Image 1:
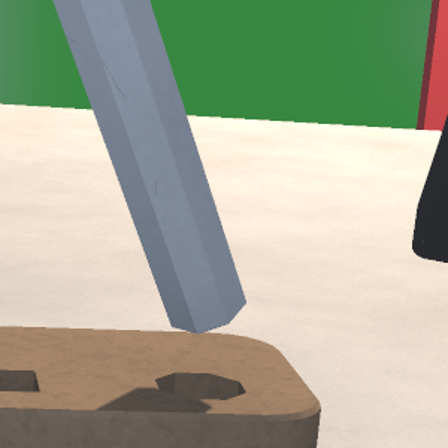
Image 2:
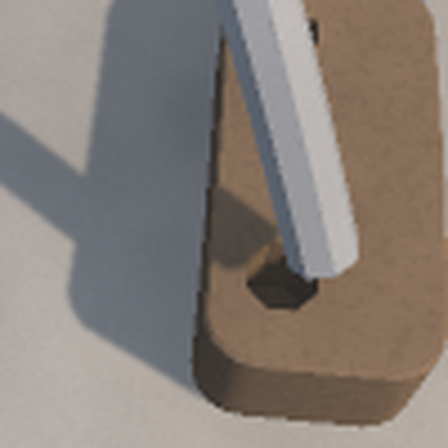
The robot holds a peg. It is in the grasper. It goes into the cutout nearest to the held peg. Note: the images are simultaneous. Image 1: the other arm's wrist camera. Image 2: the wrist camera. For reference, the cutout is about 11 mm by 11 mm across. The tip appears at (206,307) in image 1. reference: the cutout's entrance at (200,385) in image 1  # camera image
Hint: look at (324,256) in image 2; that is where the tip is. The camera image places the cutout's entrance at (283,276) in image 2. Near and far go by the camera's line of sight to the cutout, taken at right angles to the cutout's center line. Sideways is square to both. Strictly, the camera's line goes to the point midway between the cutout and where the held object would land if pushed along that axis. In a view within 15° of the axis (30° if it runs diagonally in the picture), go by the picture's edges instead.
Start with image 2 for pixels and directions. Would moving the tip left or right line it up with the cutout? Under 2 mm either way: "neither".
left
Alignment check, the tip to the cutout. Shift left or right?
left
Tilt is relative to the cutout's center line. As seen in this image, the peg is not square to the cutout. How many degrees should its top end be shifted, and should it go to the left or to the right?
26 degrees, to the right
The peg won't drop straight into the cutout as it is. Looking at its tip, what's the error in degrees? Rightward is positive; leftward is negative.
+26°
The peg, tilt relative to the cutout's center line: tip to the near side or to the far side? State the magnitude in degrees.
near side, 18°
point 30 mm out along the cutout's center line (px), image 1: (221,149)
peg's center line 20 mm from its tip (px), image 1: (164,183)
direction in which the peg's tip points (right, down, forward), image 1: [0.32, 0.72, 0.61]
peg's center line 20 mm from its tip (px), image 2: (296,140)
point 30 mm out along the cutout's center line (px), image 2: (317,171)
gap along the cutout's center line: 9.1 mm
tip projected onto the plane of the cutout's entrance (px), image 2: (313,284)
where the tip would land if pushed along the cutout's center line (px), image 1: (200,375)
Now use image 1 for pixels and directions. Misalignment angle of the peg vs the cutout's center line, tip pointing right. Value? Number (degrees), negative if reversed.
18
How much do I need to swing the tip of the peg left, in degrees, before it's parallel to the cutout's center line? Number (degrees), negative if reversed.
18
